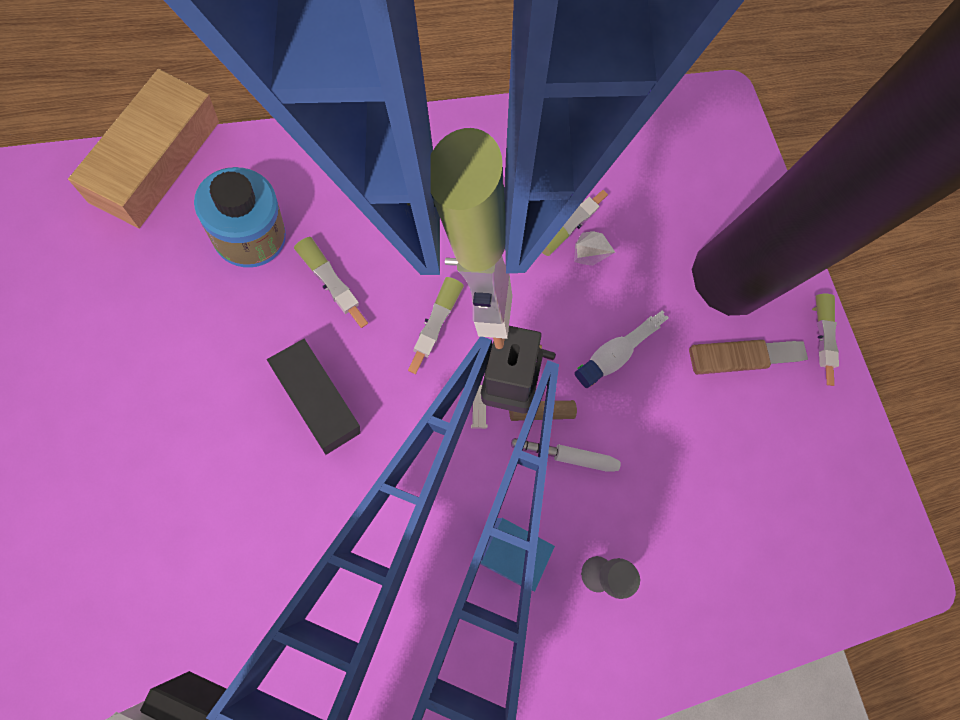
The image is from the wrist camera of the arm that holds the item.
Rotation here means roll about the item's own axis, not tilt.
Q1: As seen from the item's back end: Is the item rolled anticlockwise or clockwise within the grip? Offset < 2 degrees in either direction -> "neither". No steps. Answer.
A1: Clockwise
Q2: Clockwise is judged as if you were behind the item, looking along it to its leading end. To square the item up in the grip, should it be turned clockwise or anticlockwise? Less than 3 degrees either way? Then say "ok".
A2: Anticlockwise
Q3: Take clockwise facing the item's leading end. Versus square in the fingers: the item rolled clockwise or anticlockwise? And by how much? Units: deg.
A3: Anticlockwise, 8 degrees
